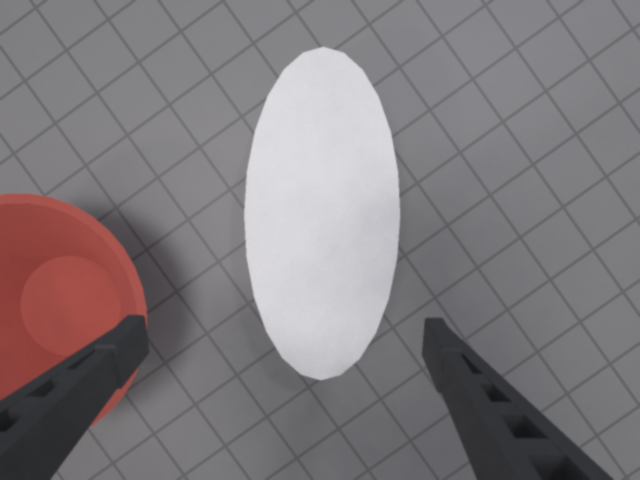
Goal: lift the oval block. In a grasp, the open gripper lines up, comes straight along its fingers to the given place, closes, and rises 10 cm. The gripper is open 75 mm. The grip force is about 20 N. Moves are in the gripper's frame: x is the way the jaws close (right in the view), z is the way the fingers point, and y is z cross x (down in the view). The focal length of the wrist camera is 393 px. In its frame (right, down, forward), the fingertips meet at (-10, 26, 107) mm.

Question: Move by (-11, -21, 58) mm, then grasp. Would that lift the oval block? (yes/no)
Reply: no

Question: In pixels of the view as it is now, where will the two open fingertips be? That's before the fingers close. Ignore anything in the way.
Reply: (176, 213) and (363, 214)

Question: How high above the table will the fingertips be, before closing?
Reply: 14 mm

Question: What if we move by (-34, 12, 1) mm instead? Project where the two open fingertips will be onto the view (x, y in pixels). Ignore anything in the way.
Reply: (36, 369) and (298, 371)

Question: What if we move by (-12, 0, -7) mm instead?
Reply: (89, 346) and (381, 349)

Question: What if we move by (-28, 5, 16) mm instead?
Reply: (85, 320) and (321, 322)

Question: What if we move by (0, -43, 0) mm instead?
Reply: (127, 173) and (436, 176)
